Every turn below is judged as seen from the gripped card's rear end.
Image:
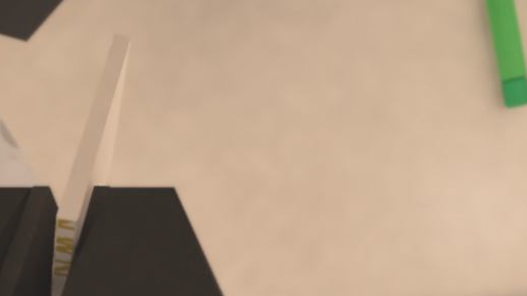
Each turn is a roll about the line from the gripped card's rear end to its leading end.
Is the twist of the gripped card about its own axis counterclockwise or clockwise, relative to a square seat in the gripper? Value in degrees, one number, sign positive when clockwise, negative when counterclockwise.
18
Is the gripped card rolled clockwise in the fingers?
Yes
